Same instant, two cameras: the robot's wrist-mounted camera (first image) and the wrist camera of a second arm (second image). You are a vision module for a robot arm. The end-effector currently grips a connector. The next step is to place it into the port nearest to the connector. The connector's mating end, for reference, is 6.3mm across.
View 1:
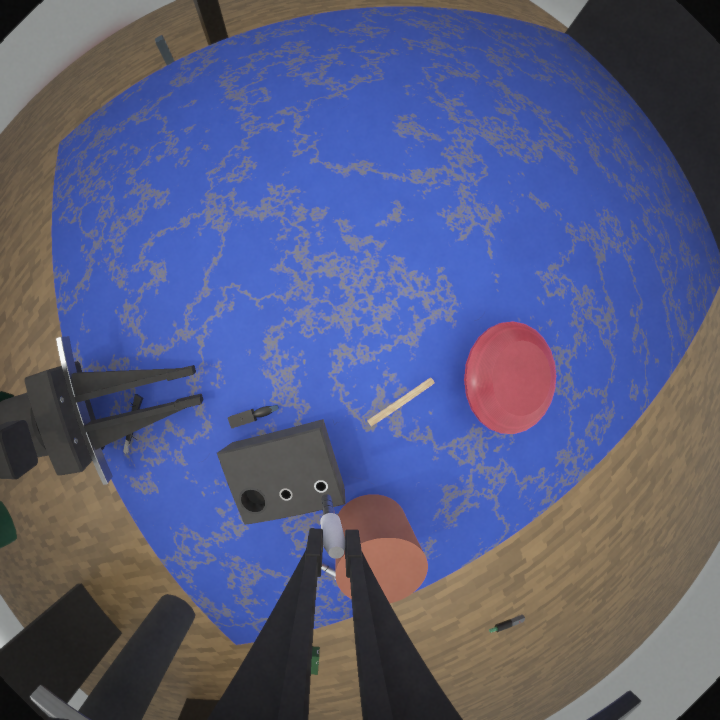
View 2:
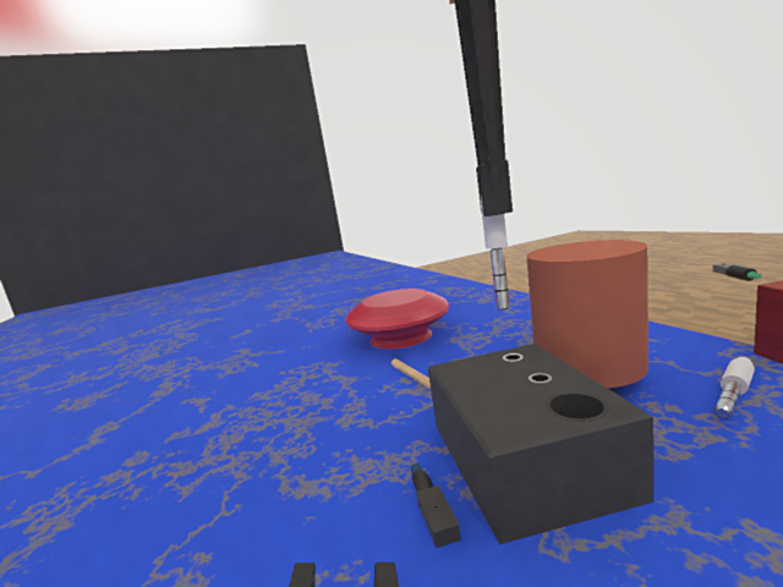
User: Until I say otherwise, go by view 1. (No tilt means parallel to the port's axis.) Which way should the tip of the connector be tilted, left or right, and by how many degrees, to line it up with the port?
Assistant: Right, 6 degrees
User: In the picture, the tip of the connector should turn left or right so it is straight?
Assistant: right
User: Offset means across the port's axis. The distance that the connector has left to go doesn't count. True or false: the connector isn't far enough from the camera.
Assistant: True
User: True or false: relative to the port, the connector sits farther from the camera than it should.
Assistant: False
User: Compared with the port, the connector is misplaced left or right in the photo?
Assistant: Right
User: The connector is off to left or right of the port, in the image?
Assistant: Right
